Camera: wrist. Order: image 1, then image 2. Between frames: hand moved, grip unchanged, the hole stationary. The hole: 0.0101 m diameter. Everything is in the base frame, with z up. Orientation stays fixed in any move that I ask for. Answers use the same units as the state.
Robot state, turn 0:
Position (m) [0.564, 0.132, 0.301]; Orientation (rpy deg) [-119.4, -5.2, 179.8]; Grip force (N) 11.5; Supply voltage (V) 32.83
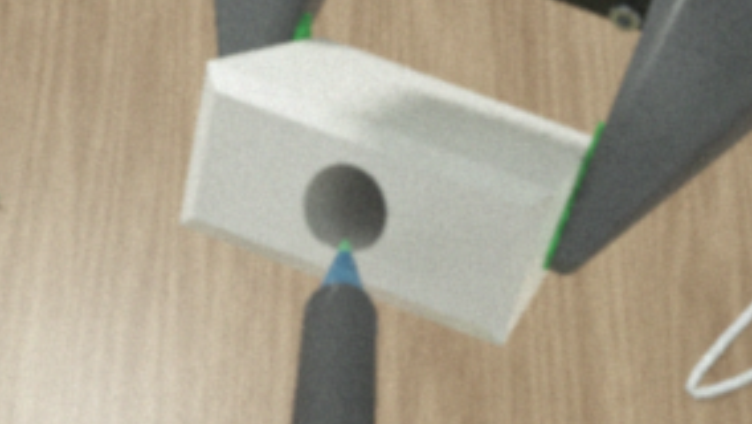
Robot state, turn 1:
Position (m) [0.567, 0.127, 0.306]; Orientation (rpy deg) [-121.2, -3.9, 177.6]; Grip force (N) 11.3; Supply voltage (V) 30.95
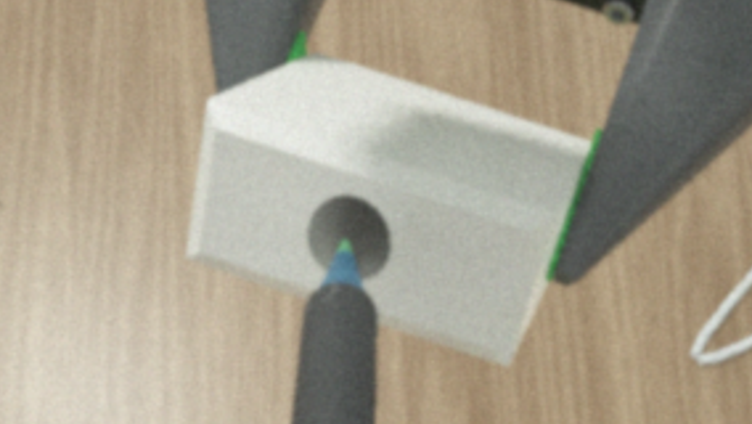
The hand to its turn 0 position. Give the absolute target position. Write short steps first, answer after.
Now at [0.567, 0.127, 0.306]
Move by [-0.003, 0.005, -0.005]
x: 0.567 - 0.003 = 0.564
y: 0.127 + 0.005 = 0.132
z: 0.306 - 0.005 = 0.301
So: [0.564, 0.132, 0.301]
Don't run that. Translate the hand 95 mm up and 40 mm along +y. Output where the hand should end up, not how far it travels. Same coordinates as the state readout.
[0.567, 0.167, 0.401]
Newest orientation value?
[-121.2, -3.9, 177.6]
